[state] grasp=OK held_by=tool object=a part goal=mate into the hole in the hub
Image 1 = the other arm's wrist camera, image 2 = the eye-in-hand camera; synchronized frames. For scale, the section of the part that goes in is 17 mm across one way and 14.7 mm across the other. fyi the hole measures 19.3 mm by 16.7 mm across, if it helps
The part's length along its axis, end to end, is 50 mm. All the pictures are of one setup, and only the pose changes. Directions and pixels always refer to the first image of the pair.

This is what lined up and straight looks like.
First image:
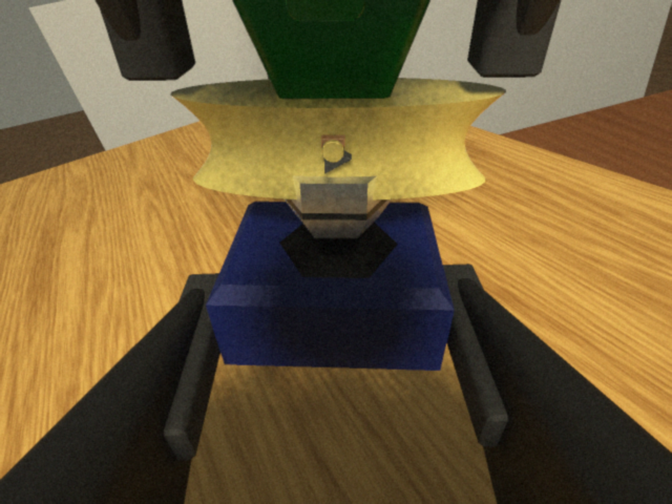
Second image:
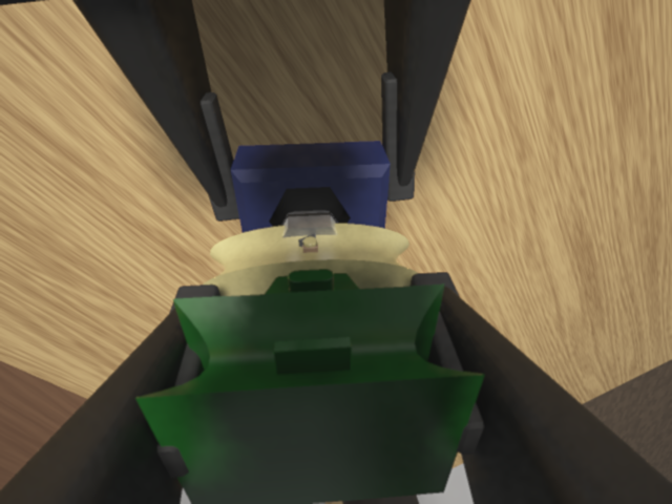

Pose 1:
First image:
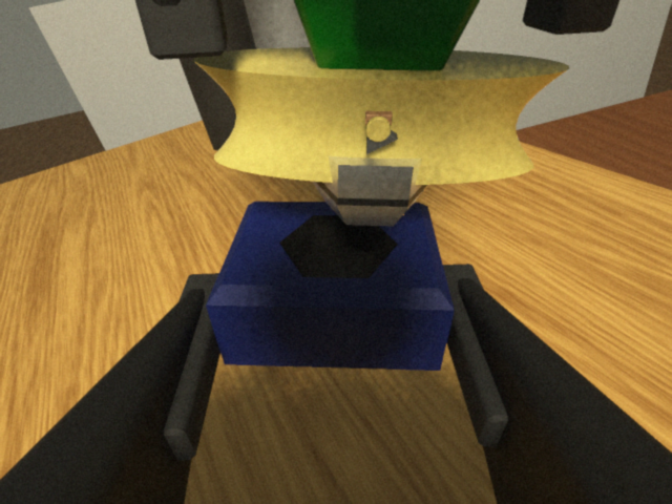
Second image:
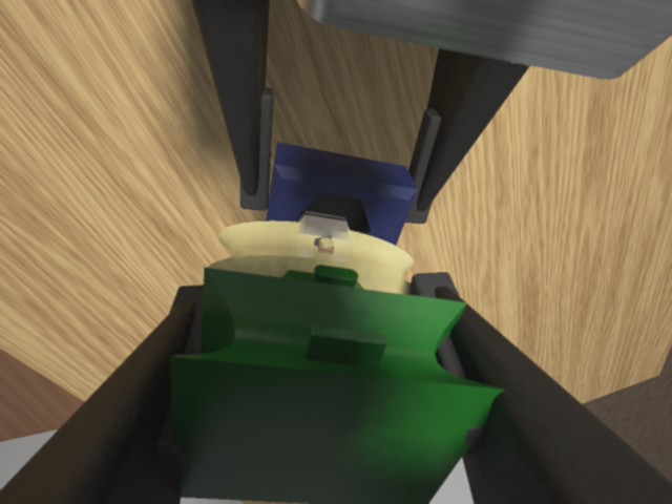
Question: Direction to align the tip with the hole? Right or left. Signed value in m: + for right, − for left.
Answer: -0.0046

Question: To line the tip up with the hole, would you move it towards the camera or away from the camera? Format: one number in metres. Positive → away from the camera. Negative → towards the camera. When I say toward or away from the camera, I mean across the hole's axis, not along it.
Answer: 0.0025

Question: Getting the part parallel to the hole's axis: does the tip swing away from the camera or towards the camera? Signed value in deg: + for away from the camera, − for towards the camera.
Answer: -2
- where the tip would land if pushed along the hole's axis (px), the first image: (367, 252)

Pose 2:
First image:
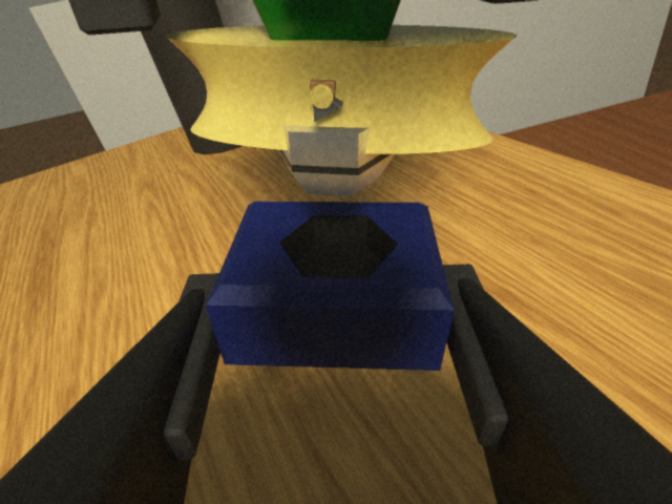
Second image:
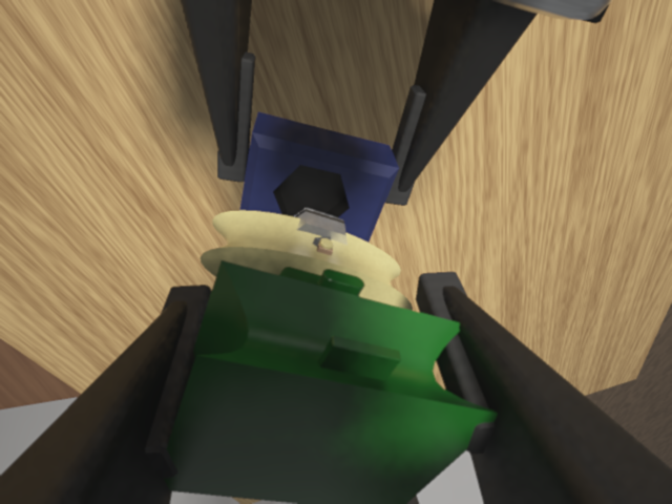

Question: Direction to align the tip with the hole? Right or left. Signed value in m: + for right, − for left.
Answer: 0.0002

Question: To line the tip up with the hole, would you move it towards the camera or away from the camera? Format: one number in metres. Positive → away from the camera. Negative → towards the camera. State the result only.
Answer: -0.0017

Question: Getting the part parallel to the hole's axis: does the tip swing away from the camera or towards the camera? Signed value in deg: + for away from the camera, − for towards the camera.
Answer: -1
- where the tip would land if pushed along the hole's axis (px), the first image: (337, 237)
